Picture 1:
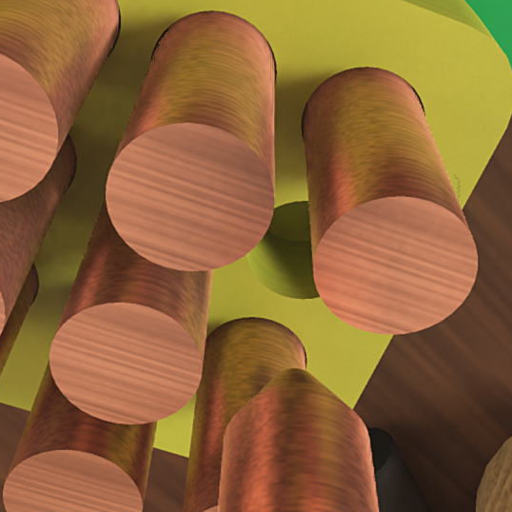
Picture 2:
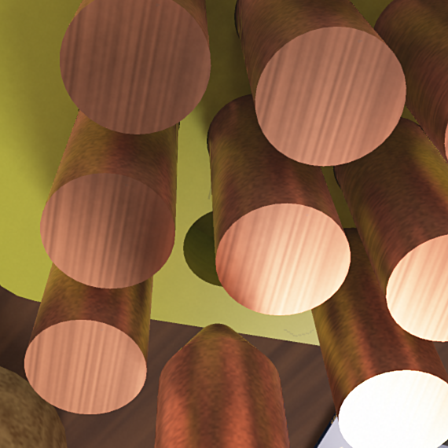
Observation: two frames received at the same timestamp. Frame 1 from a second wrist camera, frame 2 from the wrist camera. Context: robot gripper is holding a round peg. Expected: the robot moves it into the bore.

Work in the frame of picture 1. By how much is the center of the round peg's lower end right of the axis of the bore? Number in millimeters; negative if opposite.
-2.2
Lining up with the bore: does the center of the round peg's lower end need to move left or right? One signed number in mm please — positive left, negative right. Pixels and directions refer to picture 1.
-2.2
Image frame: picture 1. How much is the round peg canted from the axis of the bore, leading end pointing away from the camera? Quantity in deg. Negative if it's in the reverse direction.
-1
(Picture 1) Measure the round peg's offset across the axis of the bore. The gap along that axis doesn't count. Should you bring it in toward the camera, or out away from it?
In toward the camera
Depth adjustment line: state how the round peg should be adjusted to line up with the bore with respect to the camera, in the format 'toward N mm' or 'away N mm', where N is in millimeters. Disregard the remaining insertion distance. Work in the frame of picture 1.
toward 3.1 mm
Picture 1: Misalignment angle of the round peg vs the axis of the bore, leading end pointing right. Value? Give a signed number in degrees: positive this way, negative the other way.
0
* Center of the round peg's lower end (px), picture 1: (294, 386)
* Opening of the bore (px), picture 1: (304, 251)
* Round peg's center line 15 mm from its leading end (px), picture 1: (296, 476)
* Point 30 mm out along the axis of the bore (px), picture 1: (311, 379)
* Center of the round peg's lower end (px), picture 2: (217, 338)
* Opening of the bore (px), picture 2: (230, 248)
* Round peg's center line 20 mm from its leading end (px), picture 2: (221, 440)
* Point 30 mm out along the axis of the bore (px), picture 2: (240, 356)
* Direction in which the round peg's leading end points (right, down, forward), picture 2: [0.04, -0.43, 0.90]
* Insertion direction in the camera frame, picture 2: [0.03, -0.43, 0.90]
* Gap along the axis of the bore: 27.6 mm
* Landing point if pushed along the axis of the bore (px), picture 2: (212, 242)
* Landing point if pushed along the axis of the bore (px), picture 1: (291, 268)
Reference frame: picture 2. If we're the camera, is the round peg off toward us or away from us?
toward us
